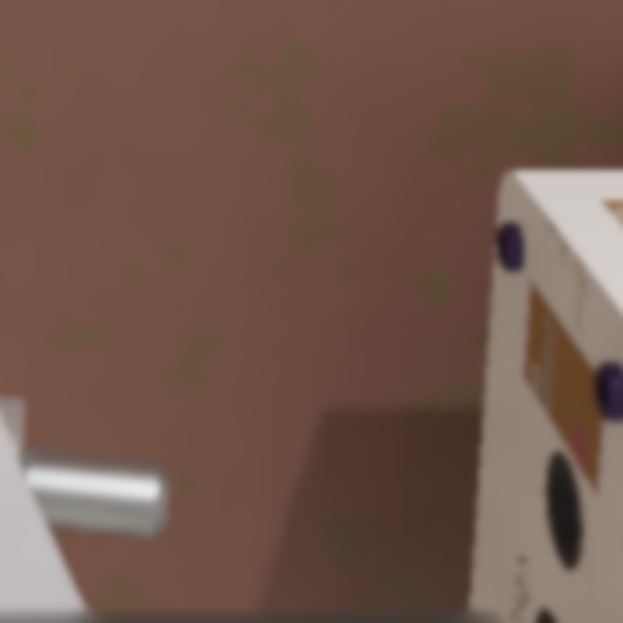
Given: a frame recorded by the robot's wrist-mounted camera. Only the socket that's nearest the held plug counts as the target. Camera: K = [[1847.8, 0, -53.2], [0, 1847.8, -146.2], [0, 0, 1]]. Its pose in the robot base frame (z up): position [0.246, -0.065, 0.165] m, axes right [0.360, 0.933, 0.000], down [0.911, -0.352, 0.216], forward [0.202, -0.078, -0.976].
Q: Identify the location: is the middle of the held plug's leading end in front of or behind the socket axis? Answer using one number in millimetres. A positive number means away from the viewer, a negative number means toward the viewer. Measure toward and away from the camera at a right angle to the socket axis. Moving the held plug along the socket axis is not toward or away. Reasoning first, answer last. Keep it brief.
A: Tip at (166, 501), socket at (564, 510)
Gap along the axis ≈ 29.3 mm
Pushed straight in, it lands at (563, 501)
Its miss has a component of 0.2 px away from the viewer
Scale that way ≈ 4.27 px/mm
Offset = 0.2 / 4.27 = 0.0 mm
=> 0.0
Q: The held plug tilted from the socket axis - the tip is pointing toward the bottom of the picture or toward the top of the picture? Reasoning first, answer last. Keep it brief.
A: Tip at (166, 501)
10 mm back along its center line: (30, 486)
If it were straight, that would be at (30, 501)
The difference has a component of 14.5 px toward the top of the picture
At about 14.31 px/mm, that's 14.5 / 14.31 = 1.0 mm
Its back end leans asin(1.0 / 10) = 6° that way, so its tip points toward the bottom of the picture
=> down
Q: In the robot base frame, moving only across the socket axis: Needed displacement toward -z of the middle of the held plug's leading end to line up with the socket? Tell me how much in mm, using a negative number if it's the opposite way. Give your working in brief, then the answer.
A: Move toward the bottom of the picture ≈ 0.6 mm, along [0.79, -0.31, 0.53]
Move away from the viewer ≈ 0.0 mm, along [0.49, -0.19, -0.85]
z: 0.6 × 0.53 + 0.0 × -0.85 = 0.3 mm
=> -0.3
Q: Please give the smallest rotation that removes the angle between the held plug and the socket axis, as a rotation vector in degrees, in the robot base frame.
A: [-6, 2, 3]
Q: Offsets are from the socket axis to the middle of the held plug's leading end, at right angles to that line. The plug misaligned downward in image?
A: No
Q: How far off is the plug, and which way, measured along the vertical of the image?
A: 0.6 mm toward the top
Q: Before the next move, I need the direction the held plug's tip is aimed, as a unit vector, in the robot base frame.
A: [0.40, 0.91, 0.12]
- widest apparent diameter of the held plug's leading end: 55 px
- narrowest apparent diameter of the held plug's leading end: 2 px
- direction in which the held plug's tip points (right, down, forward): [0.99, 0.07, -0.11]
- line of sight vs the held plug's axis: 88 degrees
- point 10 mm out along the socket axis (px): (428, 510)
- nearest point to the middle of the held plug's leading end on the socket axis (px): (166, 510)
